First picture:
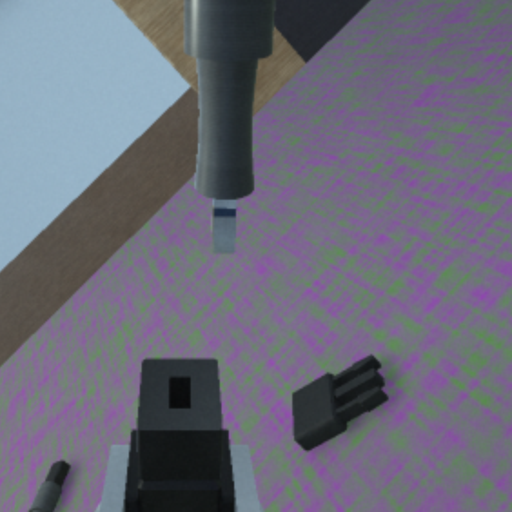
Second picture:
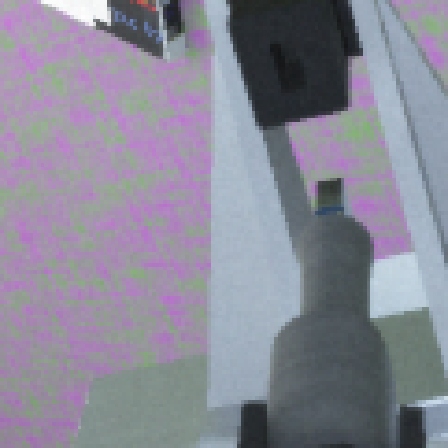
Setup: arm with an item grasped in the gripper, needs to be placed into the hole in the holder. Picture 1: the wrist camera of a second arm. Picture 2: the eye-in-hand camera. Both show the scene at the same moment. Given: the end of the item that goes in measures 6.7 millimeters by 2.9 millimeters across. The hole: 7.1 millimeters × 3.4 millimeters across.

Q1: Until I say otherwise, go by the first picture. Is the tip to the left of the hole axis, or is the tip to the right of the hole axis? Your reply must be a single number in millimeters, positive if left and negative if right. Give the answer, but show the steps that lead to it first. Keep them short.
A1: Tip at (223, 241), hole at (179, 391)
Gap along the axis ≈ 28.1 mm
Pushed straight in, it lands at (219, 408)
Its miss has a component of 39.3 px right
Scale that way ≈ 6.56 px/mm
Offset = 39.3 / 6.56 = 6.0 mm
Final answer: -6.0
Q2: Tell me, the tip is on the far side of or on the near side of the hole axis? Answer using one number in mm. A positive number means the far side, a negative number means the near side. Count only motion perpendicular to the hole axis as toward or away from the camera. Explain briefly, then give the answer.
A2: The first picture: tip at (223, 241), hole at (179, 391)
The second picture: tip at (336, 204), hole at (288, 65)
Let g be the gap along the axis, d the offset away from the first picture's camera, and s the offset to the right in the first picture
s ≈ 6.0 mm
In the first picture it looks 19.2 mm out along the axis: 0.77 g + 0.64 d - 0.02 s = 19.2
In the second picture it looks 14.5 mm out along the axis: 0.47 g - 0.84 d - 0.27 s = 14.5
Solving: g = 28.0 mm, d = -3.5 mm
Final answer: -3.5
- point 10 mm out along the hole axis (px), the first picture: (179, 337)
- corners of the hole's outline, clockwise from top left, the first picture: (169, 376), (190, 376), (191, 408), (168, 408)
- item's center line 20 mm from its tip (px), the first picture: (226, 101)
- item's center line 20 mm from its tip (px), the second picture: (334, 322)
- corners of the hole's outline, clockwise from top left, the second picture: (268, 44), (293, 38), (308, 87), (282, 92)
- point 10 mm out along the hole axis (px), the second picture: (284, 104)
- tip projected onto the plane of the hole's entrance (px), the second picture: (339, 80)
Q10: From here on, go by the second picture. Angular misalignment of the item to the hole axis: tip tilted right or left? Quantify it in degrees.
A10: 0°
